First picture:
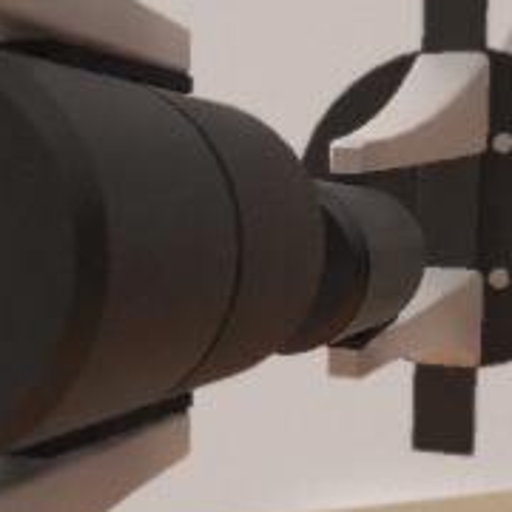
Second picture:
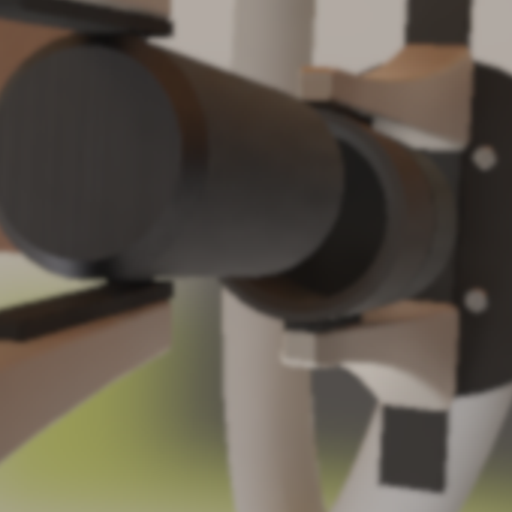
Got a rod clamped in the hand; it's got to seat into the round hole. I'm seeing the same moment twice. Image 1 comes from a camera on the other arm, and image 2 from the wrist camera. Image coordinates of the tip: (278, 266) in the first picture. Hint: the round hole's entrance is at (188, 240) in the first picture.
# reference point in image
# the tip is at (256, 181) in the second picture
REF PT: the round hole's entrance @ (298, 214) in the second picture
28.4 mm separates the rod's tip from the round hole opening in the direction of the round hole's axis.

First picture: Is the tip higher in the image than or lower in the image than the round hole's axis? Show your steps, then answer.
Tip at (278, 266), round hole at (188, 240)
Gap along the axis ≈ 28.4 mm
Pushed straight in, it lands at (199, 275)
Its miss has a component of 34.9 px down in the image
Scale that way ≈ 8.66 px/mm
Offset = 34.9 / 8.66 = 4.0 mm
Answer: lower
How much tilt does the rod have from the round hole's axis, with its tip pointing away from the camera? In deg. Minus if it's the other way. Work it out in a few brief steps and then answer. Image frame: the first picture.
Tip at (278, 266)
50 mm back along its center line: (355, 257)
If it were straight, that would be at (369, 255)
The difference has a component of 14.2 px farther from the camera
At about 5.61 px/mm, that's 14.2 / 5.61 = 2.5 mm
Its rear end leans asin(2.5 / 50) = 3° that way, so its tip points closer to the camera
Answer: -3
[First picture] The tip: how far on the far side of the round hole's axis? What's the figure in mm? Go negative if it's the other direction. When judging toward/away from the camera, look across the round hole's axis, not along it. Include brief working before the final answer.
The first picture: tip at (278, 266), round hole at (188, 240)
The second picture: tip at (256, 181), round hole at (298, 214)
Let g be the gap along the axis, d the offset away from the first picture's camera, and s the offset downward in the first picture
s ≈ 4.0 mm
In the first picture it looks 12.1 mm out along the axis: 0.39 g - 0.92 d + 0.03 s = 12.1
In the second picture it looks 5.8 mm out along the axis: 0.25 g + 0.97 d - 0.07 s = 5.8
Solving: g = 28.3 mm, d = -1.0 mm
Answer: -1.0
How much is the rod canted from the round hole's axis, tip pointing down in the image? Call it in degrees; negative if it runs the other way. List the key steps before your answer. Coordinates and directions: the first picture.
Tip at (278, 266)
50 mm back along its center line: (355, 257)
If it were straight, that would be at (369, 255)
The difference has a component of 0.1 px down in the image
At about 5.74 px/mm, that's 0.1 / 5.74 = 0.0 mm
Its rear end leans asin(0.0 / 50) = 0° that way
Answer: 0
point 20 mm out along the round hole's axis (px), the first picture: (247, 238)
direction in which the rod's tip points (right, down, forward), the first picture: [-0.35, 0.00, -0.93]
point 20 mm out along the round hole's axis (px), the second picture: (262, 211)
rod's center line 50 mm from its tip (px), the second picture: (84, 153)
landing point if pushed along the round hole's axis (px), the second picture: (309, 189)
